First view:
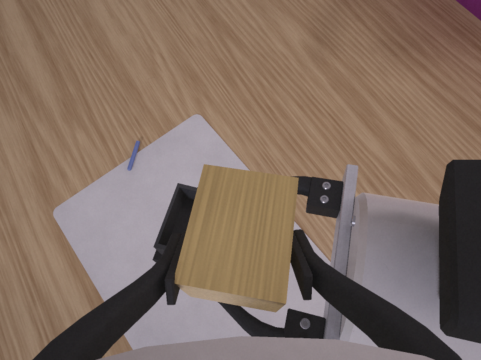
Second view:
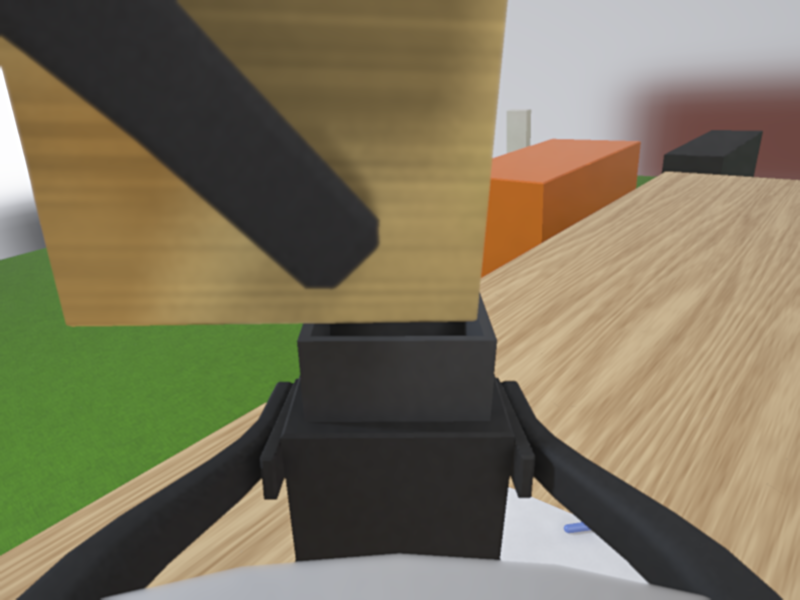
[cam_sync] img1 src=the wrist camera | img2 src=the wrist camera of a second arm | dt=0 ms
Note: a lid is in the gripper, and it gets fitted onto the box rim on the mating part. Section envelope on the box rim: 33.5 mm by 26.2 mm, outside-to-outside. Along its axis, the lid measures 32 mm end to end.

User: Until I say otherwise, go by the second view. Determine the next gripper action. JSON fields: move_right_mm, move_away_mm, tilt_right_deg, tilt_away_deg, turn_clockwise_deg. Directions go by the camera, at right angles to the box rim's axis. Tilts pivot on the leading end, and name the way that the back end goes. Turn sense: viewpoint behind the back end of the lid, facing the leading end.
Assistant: {"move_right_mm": 15.1, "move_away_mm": 26.4, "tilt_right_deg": -2, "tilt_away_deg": -1, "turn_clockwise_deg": 5}

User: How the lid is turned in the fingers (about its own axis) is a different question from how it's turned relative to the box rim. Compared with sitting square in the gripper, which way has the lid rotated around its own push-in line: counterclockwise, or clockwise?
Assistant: It has rotated clockwise, by 12 degrees.

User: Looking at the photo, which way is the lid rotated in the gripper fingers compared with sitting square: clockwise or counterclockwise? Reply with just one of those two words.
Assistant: clockwise

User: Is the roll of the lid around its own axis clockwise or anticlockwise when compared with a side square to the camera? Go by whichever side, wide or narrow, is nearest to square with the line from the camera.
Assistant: Clockwise
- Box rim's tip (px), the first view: (192, 220)
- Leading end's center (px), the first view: (241, 252)
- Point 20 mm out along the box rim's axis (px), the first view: (185, 205)
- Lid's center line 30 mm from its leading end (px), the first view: (240, 228)
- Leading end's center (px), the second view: (295, 268)
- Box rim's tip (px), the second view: (397, 306)
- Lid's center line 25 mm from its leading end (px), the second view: (282, 47)
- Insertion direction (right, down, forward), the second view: [0.00, 0.91, 0.42]
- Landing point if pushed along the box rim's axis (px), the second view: (306, 392)
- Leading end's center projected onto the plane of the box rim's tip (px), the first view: (241, 261)

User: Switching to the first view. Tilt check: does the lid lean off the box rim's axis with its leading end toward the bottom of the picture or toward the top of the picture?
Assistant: Down

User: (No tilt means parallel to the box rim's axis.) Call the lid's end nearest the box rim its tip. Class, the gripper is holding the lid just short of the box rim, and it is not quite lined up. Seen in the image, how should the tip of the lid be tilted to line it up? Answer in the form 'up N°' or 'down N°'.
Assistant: up 2°
